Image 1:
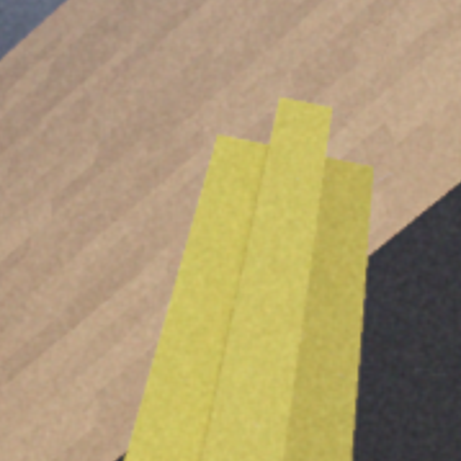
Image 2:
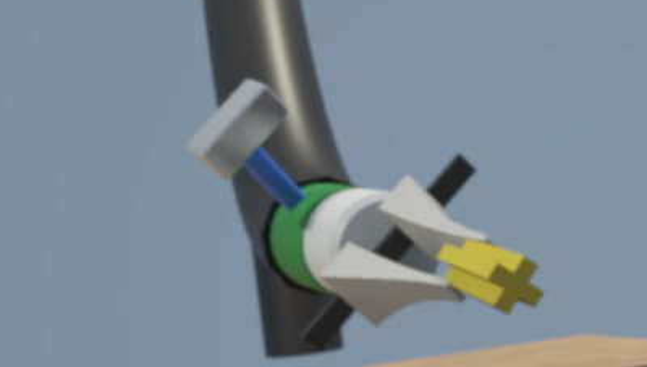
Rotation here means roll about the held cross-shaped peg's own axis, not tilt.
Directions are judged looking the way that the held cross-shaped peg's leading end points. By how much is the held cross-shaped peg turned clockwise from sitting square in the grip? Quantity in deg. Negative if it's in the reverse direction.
10
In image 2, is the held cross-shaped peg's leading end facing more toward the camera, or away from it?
toward
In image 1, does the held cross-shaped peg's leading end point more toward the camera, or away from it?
away
